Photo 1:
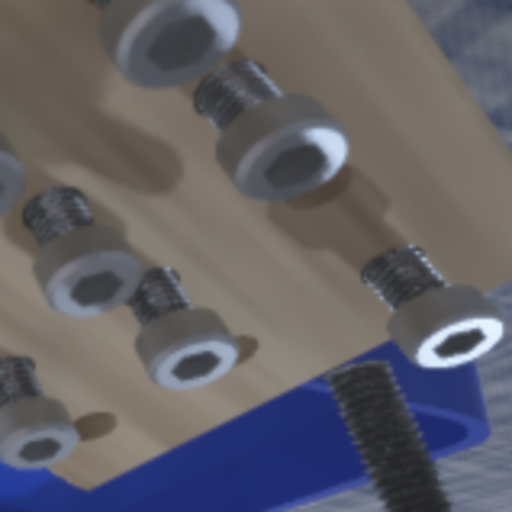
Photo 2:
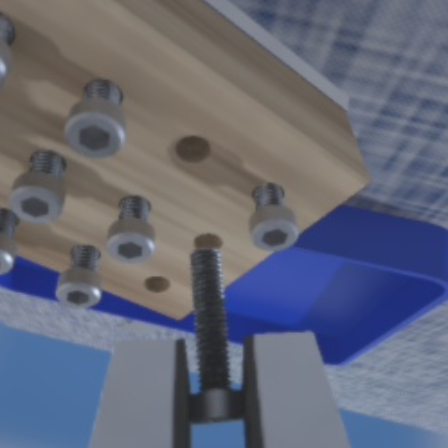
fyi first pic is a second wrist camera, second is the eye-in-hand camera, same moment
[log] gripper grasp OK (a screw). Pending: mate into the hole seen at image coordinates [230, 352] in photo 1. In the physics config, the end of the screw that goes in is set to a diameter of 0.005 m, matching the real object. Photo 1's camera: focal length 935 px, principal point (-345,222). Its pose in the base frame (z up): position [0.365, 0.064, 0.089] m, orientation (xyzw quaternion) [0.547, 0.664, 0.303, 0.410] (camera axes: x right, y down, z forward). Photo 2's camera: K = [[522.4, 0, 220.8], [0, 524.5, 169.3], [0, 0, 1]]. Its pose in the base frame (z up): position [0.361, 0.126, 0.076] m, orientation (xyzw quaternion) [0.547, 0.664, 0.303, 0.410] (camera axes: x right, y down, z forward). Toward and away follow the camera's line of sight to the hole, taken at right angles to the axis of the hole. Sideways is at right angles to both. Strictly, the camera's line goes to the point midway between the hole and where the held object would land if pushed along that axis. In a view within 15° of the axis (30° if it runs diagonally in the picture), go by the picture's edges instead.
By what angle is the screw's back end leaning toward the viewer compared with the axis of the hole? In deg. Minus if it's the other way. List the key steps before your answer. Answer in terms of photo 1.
If it were straight, the screw would be seen about 62° from end-on
It's seen about 79° from end-on
Its back end leans 79 - 62 = 17° away from the viewer, so its tip points toward the viewer
Answer: -17
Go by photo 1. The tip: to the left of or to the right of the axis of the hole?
Right
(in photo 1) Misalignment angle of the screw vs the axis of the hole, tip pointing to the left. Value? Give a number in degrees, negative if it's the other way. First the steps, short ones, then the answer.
Tip at (355,369)
10 mm back along its center line: (408,486)
If it were straight, that would be at (431,470)
The difference has a component of 27.7 px to the left
At about 14.53 px/mm, that's 27.7 / 14.53 = 1.9 mm
Its back end leans asin(1.9 / 10) = 11° that way, so its tip points to the right
Answer: -11
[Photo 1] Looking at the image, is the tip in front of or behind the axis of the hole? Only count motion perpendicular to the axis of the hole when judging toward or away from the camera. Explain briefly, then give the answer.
Photo 1: tip at (355,369), hole at (230,352)
Photo 2: tip at (204,252), hole at (207,243)
Let g be the gap along the axis, d the offset away from photo 1's camera, and s the offset to the right in photo 1
s ≈ 8.1 mm
In photo 1 it looks 5.2 mm out along the axis: 0.86 g + 0.52 d - 0.02 s = 5.2
In photo 2 it looks -0.5 mm across the axis (right is positive): 0.66 d + 0.75 s = -0.5
Solving: g = 12.3 mm, d = -10.0 mm
Answer: In front
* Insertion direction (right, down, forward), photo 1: [-0.04, -0.68, 0.73]
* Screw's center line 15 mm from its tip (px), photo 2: (212,354)
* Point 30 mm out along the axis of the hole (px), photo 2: (212,403)
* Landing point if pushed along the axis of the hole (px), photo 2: (203,195)
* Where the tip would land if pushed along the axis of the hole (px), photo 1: (280,268)
